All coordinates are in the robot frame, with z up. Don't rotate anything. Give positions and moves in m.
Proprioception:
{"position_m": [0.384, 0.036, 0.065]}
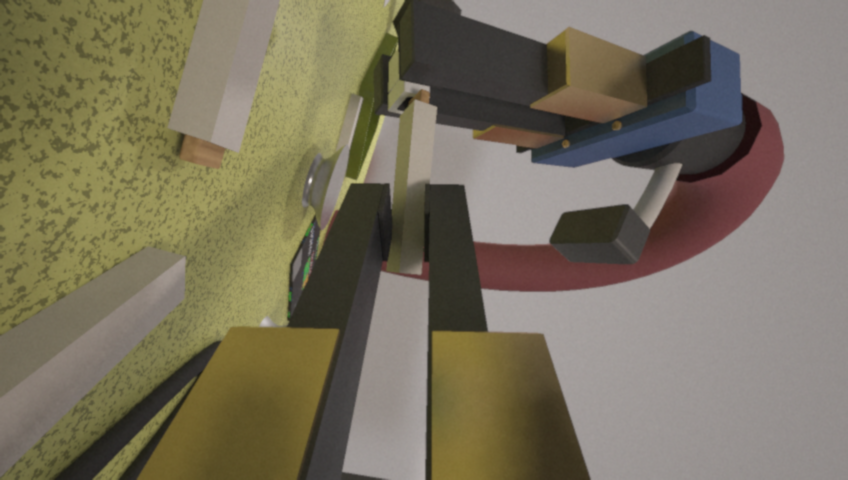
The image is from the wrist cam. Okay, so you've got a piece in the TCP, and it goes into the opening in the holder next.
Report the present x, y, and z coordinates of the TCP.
[0.384, 0.036, 0.065]
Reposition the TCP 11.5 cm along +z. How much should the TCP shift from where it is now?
[0.000, 0.000, 0.115]
